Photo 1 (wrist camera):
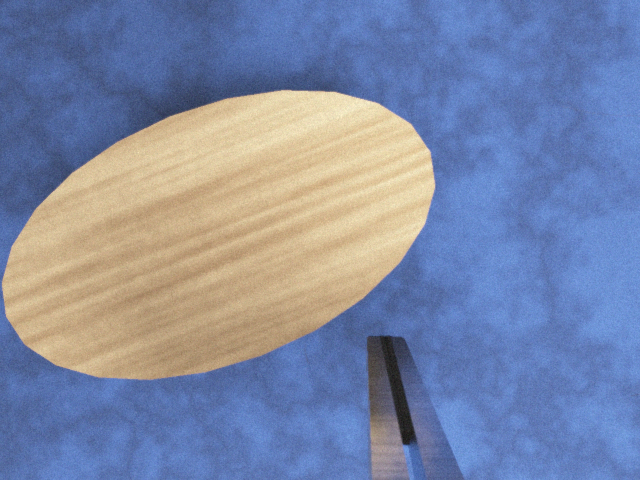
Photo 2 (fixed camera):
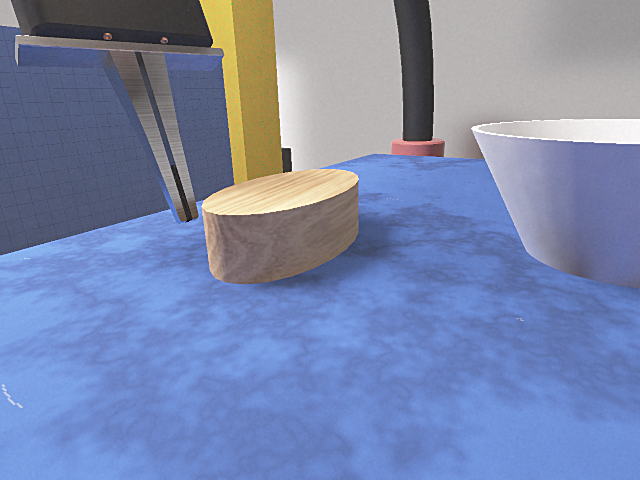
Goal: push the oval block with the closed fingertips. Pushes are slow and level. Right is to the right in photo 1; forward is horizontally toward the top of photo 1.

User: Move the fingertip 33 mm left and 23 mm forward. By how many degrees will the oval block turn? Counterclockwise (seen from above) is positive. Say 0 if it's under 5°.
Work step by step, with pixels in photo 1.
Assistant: The push goes from (384, 341) to (290, 277).
In photo 1, it goes mostly left.
The center of mass is at (232, 236).
The push's line passes through the center of mass.
Pushing left, through the center of mass, slides it with almost no turn.
Answer: 0
